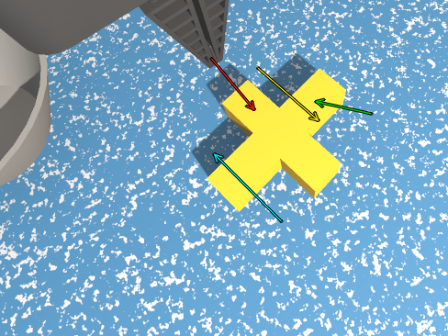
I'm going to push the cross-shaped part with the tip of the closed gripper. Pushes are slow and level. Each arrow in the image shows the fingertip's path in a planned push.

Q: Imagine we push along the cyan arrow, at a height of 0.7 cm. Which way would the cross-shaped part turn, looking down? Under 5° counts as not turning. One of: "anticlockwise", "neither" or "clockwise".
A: clockwise
